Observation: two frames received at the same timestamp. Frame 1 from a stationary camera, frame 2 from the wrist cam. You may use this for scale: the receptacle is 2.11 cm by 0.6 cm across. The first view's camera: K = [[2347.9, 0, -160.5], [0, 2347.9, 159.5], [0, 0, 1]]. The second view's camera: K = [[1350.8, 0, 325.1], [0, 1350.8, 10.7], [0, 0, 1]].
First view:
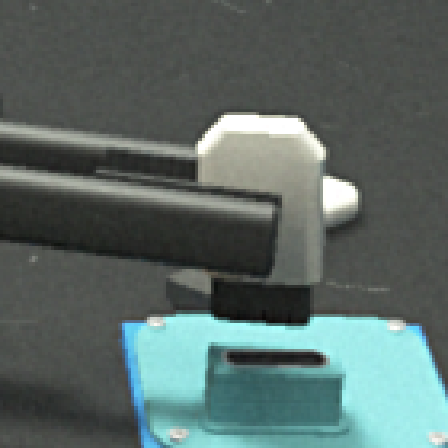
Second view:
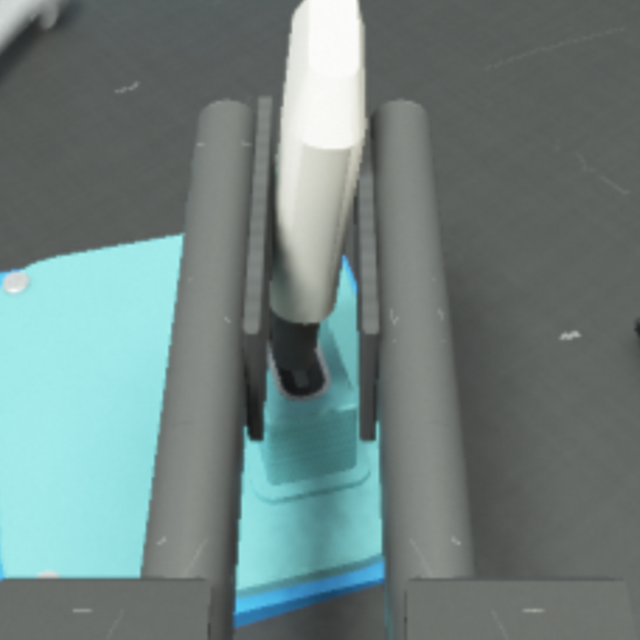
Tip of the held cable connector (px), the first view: [261, 318]
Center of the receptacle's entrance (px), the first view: [275, 358]
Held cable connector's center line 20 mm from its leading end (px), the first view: [261, 238]
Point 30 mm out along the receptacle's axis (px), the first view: [288, 232]
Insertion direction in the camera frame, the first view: [0.00, 0.89, 0.45]
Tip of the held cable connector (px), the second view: [294, 307]
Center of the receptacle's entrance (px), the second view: [289, 337]
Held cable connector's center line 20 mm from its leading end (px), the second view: [309, 201]
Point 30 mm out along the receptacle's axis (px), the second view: [286, 170]
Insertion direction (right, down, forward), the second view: [0.00, 0.83, 0.56]
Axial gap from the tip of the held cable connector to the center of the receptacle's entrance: 10 mm
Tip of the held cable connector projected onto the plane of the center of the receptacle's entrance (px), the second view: [295, 357]
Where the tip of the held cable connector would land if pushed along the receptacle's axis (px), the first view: [257, 357]

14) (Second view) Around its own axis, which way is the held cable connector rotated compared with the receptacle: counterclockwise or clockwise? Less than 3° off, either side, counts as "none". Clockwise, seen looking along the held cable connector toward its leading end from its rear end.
Clockwise

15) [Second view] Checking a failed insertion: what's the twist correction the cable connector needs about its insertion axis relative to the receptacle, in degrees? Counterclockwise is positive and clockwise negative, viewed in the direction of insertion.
15°

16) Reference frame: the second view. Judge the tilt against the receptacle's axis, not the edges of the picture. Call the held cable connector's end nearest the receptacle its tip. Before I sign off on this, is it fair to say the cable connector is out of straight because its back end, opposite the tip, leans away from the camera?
No

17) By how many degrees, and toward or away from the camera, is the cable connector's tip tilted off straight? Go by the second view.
4 degrees, away from the camera.

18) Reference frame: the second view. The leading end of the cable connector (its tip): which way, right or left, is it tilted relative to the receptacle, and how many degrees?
Left, 6°

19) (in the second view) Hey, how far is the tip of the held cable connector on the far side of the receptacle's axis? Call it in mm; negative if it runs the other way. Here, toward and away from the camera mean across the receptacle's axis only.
-4

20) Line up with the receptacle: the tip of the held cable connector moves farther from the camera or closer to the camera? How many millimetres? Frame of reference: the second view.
4 mm farther

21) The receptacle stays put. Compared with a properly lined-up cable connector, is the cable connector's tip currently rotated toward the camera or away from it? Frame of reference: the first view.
The tip is rotated 6° away from the camera.
